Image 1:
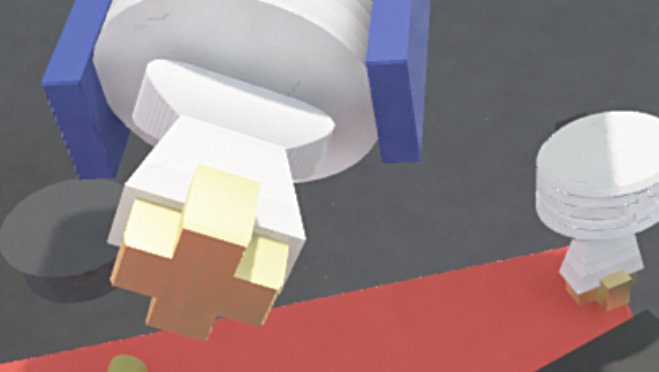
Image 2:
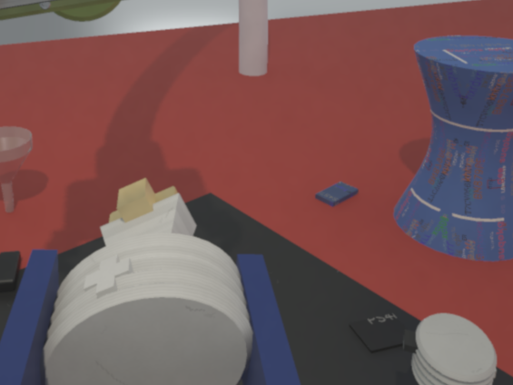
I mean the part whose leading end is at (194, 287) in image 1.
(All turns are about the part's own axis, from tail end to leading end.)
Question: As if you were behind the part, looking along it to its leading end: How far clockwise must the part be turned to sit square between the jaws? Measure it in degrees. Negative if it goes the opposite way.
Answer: 28
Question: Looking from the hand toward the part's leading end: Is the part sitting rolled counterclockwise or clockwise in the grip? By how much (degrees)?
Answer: 28° counterclockwise
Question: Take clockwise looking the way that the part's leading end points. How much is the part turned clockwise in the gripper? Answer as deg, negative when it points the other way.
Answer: -28
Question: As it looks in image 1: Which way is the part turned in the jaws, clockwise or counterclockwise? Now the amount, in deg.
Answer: 28° clockwise
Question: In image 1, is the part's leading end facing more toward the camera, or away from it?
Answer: Toward
